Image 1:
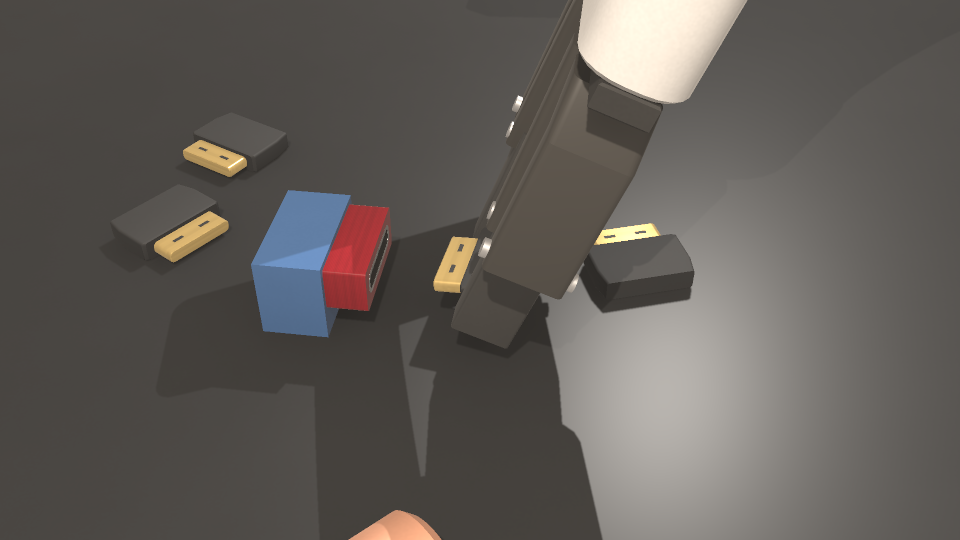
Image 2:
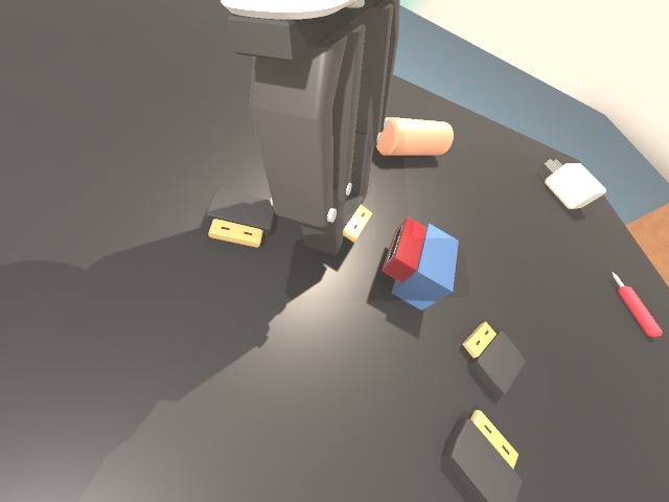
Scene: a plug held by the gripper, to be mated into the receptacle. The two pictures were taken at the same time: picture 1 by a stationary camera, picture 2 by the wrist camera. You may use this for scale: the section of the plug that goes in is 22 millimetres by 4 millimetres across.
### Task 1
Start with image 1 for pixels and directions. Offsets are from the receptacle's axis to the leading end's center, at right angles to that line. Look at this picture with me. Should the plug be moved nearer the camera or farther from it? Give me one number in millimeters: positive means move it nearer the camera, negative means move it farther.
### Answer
+1.1 mm
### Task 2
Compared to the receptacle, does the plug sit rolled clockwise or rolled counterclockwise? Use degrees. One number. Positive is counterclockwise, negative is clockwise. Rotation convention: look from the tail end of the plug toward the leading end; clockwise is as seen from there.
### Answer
-2
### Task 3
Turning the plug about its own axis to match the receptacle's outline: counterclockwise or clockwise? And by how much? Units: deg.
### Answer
2 degrees counterclockwise
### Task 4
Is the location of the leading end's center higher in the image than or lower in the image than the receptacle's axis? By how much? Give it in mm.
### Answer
0.1 mm higher
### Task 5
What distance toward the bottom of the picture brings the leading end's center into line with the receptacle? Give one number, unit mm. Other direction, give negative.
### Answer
0.1
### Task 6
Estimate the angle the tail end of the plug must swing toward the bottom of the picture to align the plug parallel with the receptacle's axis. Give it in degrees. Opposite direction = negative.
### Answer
0
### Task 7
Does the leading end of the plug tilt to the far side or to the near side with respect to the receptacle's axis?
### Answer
far side
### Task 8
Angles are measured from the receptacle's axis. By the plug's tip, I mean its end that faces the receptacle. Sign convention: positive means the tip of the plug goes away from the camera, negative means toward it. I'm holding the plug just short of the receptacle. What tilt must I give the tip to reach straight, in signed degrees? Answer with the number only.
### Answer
-7
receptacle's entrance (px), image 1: [379, 257]
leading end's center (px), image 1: [443, 263]
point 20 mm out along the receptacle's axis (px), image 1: [451, 264]
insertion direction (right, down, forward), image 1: [-0.99, -0.09, 0.10]
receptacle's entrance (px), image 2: [395, 243]
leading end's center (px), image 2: [363, 227]
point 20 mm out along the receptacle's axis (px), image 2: [360, 223]
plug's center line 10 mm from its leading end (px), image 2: [347, 215]
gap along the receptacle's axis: 17.7 mm
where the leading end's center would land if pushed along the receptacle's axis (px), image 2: [394, 244]
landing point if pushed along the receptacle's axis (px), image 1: [380, 257]
